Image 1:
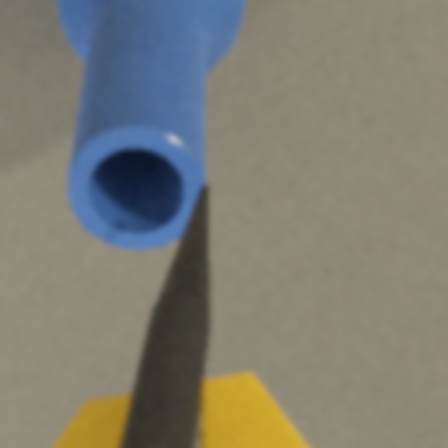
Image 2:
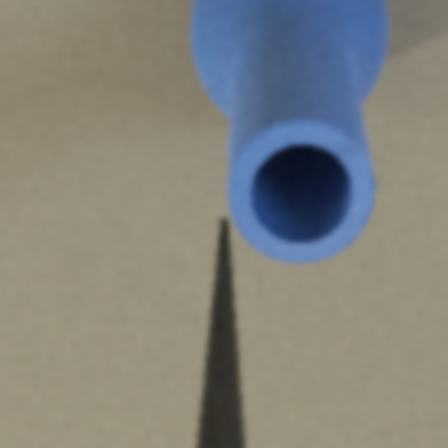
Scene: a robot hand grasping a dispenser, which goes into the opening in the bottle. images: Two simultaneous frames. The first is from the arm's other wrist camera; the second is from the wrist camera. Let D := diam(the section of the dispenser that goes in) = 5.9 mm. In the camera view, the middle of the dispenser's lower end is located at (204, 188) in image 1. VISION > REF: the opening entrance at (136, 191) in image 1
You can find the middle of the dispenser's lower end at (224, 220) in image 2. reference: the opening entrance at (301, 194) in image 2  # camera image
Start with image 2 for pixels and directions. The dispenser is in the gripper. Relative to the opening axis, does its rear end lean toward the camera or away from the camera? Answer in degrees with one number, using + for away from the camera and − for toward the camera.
13
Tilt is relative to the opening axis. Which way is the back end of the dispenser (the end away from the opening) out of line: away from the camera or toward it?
Away from the camera
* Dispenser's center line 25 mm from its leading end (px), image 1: (192, 253)
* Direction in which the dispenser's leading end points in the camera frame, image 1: [0.05, -0.46, 0.89]
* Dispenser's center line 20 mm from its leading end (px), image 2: (222, 327)
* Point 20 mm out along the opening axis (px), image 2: (306, 262)
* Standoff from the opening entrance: 5 mm
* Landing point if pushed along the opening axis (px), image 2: (225, 203)
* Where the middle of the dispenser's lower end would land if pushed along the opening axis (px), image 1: (204, 169)
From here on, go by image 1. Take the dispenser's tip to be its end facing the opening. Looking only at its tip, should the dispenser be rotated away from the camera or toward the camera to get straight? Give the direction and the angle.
Toward the camera, 12°
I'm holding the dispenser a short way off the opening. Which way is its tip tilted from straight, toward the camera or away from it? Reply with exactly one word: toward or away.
away
